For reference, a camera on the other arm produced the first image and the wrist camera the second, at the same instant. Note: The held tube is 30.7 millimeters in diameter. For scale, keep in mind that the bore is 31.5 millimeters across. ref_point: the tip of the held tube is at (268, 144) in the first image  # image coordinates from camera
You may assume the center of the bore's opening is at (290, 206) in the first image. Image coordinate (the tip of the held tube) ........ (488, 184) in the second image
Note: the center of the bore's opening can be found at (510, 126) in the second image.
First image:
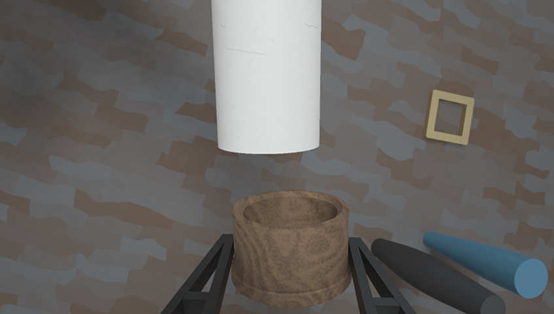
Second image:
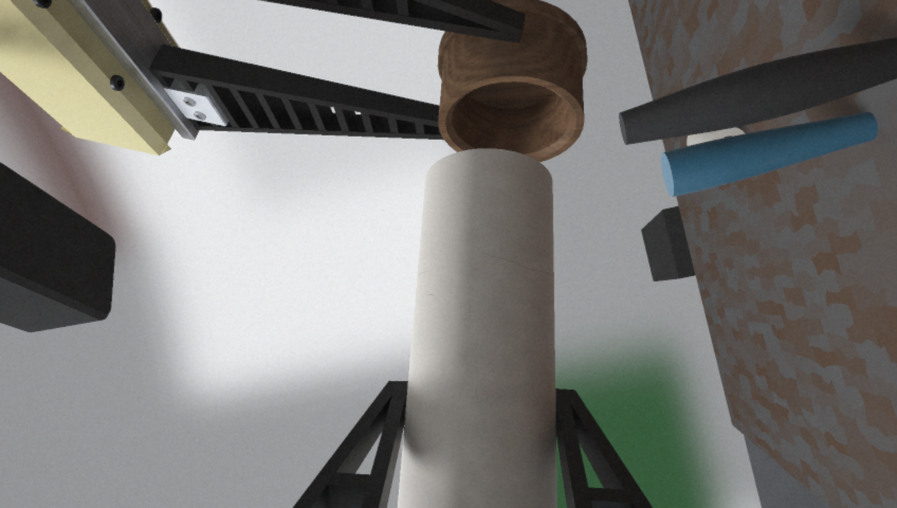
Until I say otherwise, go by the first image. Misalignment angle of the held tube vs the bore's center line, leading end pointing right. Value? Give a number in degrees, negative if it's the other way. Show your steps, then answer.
Leading end at (268, 144)
30 mm back along its center line: (267, 41)
If it were straight, that would be at (265, 41)
The difference has a component of 1.6 px right
At about 3.48 px/mm, that's 1.6 / 3.48 = 0.5 mm
Its back end leans asin(0.5 / 30) = 1° that way, so its leading end points left
Answer: -1
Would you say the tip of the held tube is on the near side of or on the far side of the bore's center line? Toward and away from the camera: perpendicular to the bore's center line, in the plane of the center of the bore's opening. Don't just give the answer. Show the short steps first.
The first image: leading end at (268, 144), bore at (290, 206)
The second image: leading end at (488, 184), bore at (510, 126)
Let g be the gap along the axis, d the offset away from the first image's camera, and s the offset to the right in the first image
s ≈ -6.2 mm
In the first image it looks 18.8 mm out along the axis: 0.94 g + 0.33 d + 0.01 s = 18.8
In the second image it looks -5.0 mm across the axis (right is positive): 1.0 d - 0.01 s = -5.0
Solving: g = 21.8 mm, d = -5.1 mm
Answer: near side
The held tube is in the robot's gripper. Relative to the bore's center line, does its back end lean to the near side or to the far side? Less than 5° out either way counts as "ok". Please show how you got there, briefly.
If it were straight, the held tube would be seen about 81° from end-on
It's seen about 81° from end-on
Its back end leans 81 - 81 = 0°
Answer: ok
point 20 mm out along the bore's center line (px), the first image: (288, 146)
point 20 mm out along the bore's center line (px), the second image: (508, 191)
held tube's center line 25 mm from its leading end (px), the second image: (484, 281)
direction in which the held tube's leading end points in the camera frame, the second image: [0.06, -0.93, 0.38]
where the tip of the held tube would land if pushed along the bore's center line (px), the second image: (491, 111)
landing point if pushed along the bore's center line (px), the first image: (271, 211)
